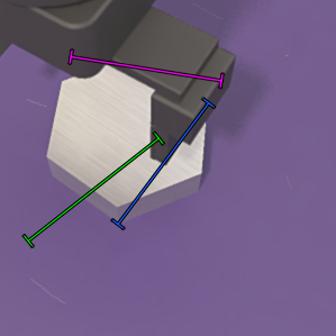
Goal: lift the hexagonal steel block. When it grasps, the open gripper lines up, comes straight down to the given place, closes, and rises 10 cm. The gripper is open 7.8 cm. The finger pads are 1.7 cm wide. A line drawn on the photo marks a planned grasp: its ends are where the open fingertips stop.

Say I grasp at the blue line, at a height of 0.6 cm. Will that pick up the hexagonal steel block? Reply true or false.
true
